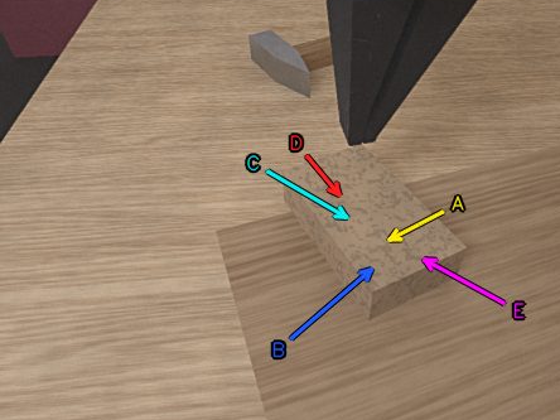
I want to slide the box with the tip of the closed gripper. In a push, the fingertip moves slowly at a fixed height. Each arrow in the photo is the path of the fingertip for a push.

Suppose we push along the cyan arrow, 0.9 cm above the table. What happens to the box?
It slides along with almost no turn.
